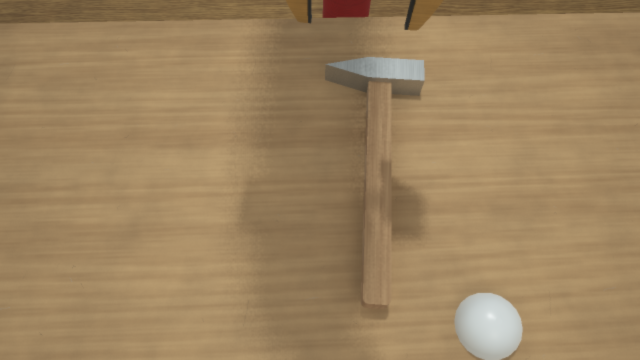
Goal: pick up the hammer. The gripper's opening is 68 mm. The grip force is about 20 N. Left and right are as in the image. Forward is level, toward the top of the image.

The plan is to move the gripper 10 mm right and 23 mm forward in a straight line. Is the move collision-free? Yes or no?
Yes
